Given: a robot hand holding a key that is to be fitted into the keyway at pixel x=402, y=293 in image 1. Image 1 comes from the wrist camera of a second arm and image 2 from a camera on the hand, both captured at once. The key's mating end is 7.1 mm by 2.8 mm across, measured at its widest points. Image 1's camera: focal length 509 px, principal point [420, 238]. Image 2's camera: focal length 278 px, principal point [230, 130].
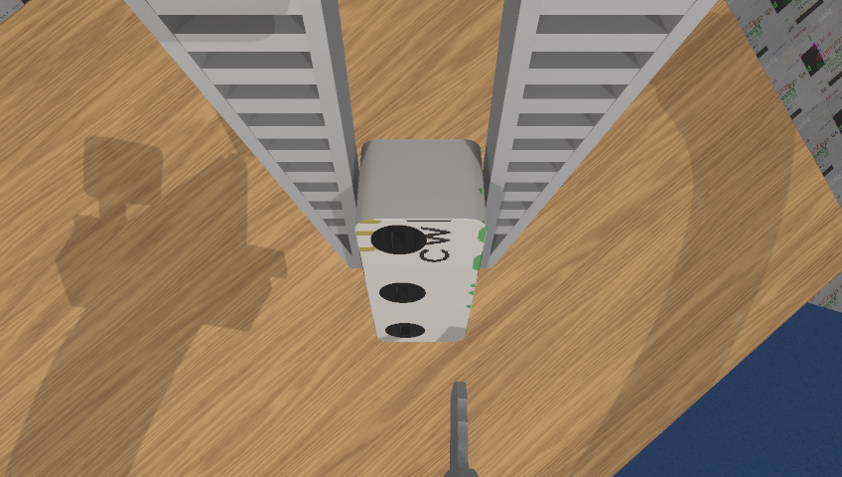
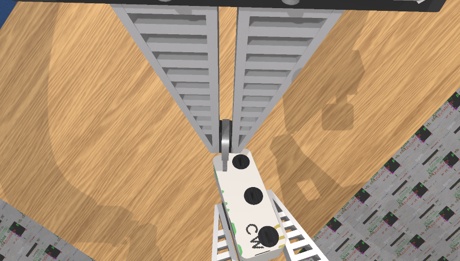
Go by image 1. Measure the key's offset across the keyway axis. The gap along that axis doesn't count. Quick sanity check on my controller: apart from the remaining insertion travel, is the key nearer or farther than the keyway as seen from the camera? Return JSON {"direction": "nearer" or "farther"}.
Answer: {"direction": "farther"}
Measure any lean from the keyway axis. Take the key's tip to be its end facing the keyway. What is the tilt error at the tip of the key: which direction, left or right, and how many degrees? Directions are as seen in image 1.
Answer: Right, 2°
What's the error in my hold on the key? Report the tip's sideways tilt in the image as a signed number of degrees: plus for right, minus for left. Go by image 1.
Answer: 2°
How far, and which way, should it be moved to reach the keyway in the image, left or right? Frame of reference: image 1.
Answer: 15.7 mm left
